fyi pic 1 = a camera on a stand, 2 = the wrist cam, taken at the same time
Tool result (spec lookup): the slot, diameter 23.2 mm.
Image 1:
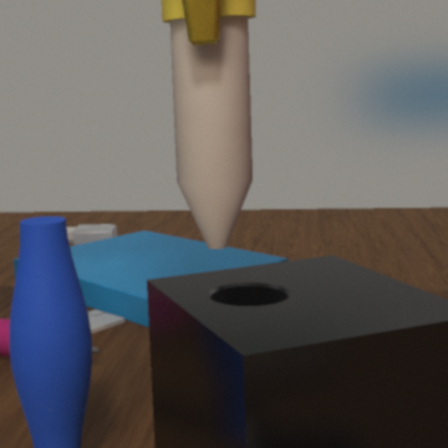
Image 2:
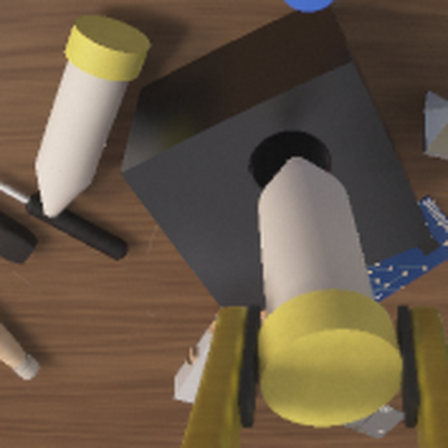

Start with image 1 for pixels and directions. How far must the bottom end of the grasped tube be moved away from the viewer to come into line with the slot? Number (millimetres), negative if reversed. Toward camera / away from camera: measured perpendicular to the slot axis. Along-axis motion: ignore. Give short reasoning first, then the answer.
Image 1: leading end at [217, 246], slot at [248, 293]
Image 2: leading end at [296, 165], slot at [290, 167]
Let g be the gap along the axis, d the offset away from image 1's camera, and s the offset to the right in image 1
s ≈ -9.1 mm
In image 1 it looks 14.1 mm out along the axis: 0.96 g + 0.28 d + 0.01 s = 14.1
In image 2 it looks 1.8 mm across the axis (right is positive): 1.0 d - 0.09 s = 1.8
Solving: g = 14.5 mm, d = 1.0 mm
Final answer: -1.0
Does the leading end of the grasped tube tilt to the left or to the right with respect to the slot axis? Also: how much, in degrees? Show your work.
Leading end at [217, 246]
50 mm back along its center line: [211, 79]
If it were straight, that would be at [211, 79]
The difference has a component of 0.0 px to the left
At about 3.42 px/mm, that's 0.0 / 3.42 = 0.0 mm
Its rear end leans asin(0.0 / 50) = 0° that way
Final answer: 0 deg
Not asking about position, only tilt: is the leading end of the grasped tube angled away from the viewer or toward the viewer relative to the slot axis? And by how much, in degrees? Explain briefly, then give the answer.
If it were straight, the grasped tube would be seen about 77° from end-on
It's seen about 77° from end-on
Its rear end leans 77 - 77 = 0°
Final answer: 0 deg
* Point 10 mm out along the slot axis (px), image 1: [247, 261]
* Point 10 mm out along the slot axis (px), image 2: [293, 185]
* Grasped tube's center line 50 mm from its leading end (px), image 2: [316, 284]
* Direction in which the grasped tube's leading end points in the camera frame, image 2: [-0.12, -0.65, 0.75]
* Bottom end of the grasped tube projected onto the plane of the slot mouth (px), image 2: [292, 140]
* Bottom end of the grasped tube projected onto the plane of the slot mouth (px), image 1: [218, 293]
